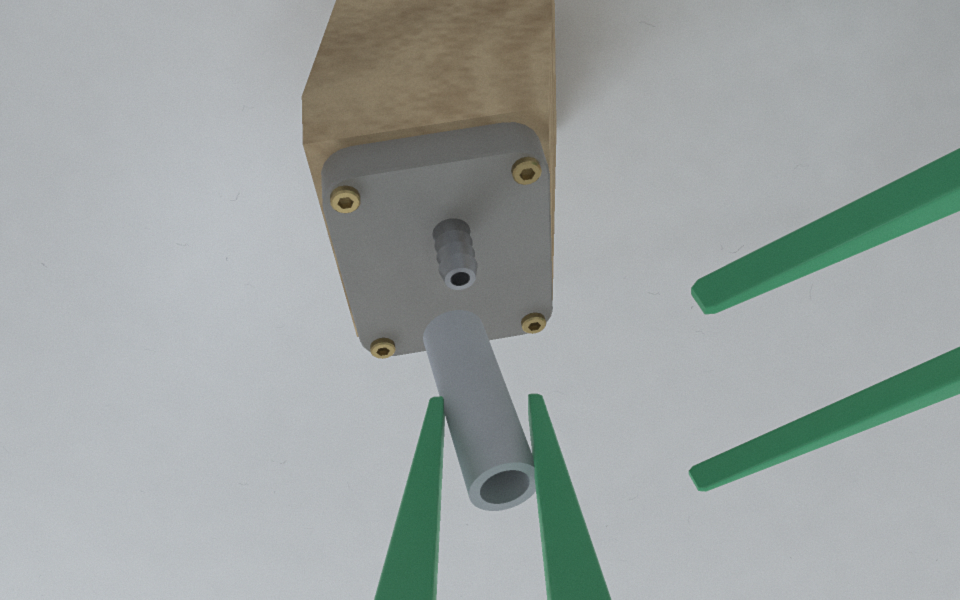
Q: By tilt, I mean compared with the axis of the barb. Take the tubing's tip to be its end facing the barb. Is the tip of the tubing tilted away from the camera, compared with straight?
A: Yes
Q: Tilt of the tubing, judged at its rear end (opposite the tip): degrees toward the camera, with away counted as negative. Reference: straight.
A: 6°
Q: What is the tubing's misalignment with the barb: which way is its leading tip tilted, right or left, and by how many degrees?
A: Left, 6 degrees
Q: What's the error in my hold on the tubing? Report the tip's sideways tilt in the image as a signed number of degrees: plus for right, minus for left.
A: -6°
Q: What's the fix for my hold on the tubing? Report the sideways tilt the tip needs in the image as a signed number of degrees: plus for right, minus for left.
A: 6°
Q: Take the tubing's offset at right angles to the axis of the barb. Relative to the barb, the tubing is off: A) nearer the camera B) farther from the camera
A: B
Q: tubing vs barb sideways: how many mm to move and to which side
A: 3.6 mm, right
